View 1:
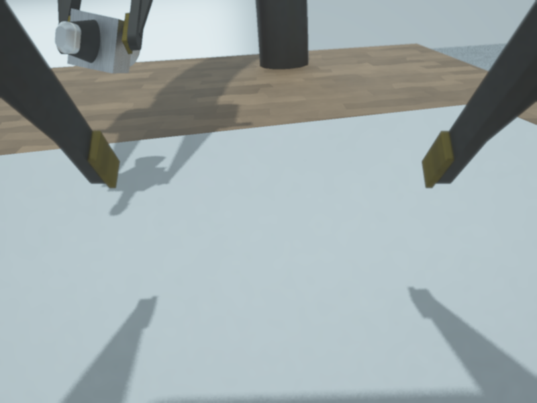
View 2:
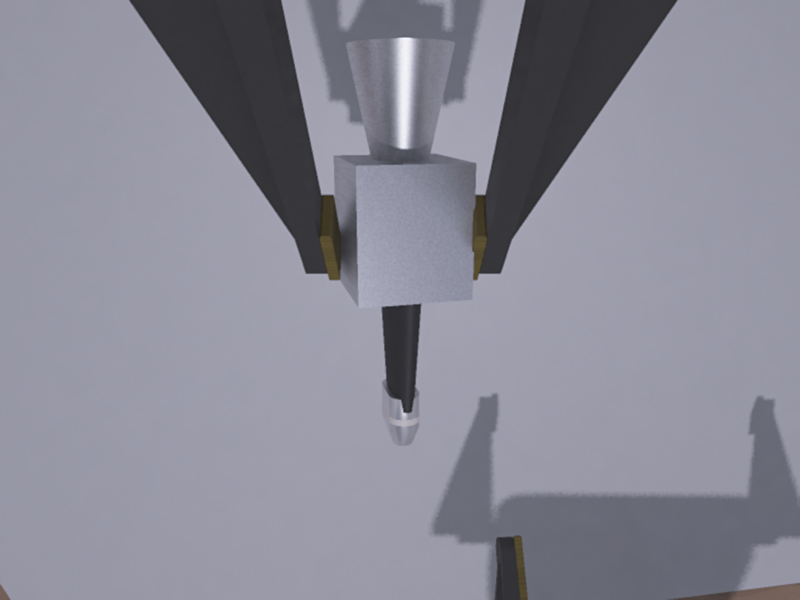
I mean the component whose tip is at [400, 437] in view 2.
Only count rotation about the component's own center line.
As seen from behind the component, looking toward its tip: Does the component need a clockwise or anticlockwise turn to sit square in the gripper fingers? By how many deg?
clockwise, 14°
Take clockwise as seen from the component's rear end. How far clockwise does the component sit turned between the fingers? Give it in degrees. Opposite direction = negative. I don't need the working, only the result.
-14
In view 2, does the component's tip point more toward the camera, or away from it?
away
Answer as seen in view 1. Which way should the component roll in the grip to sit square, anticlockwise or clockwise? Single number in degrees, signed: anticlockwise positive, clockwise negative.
14
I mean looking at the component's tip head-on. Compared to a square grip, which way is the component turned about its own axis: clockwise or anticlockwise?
clockwise
